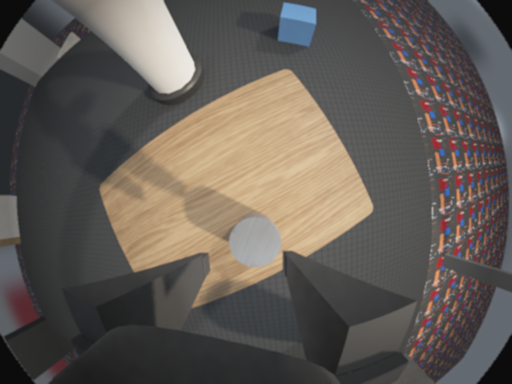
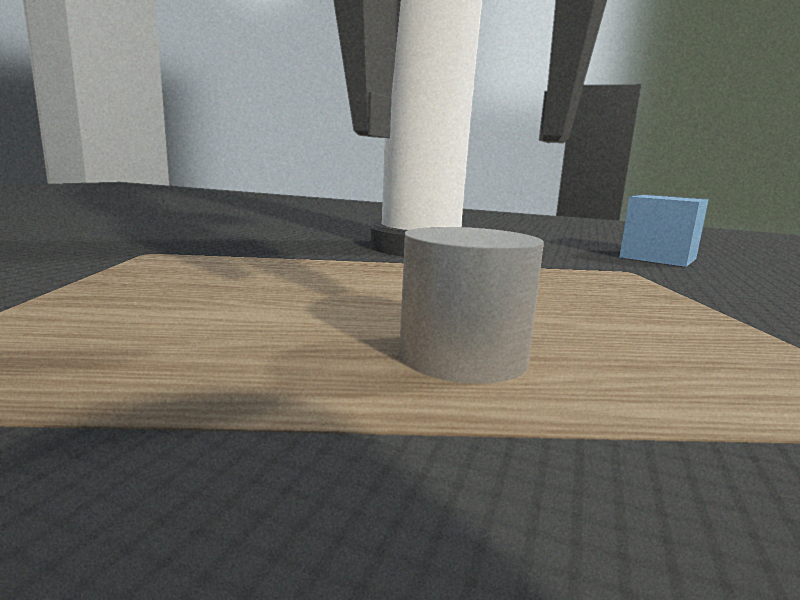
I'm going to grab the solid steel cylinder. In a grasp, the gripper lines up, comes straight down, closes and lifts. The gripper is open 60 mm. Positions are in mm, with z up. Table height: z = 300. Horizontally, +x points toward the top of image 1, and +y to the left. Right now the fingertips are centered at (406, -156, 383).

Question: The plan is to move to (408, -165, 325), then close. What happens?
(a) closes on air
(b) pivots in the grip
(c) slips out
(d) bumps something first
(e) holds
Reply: e
